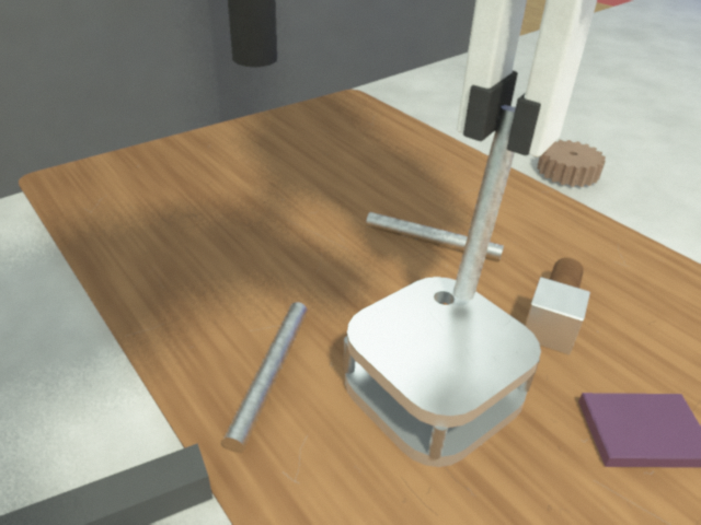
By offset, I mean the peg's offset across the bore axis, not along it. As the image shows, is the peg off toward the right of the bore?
Yes

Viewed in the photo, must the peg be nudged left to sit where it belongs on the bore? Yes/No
Yes

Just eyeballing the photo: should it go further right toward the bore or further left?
It should go further left.

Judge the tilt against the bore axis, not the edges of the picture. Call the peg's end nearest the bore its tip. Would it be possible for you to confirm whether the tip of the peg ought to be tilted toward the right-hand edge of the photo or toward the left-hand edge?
It ought to be tilted toward the right-hand edge.

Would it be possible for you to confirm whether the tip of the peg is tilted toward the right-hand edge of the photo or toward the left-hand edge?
It is tilted toward the left-hand edge.

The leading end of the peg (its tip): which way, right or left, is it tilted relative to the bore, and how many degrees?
Left, 3°

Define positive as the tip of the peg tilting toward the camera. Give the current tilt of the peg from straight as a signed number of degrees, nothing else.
10

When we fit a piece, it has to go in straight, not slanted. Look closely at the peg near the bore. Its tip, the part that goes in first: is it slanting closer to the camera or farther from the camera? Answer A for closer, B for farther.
A

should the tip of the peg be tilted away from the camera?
yes

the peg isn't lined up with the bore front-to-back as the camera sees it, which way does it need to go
back, away from the camera
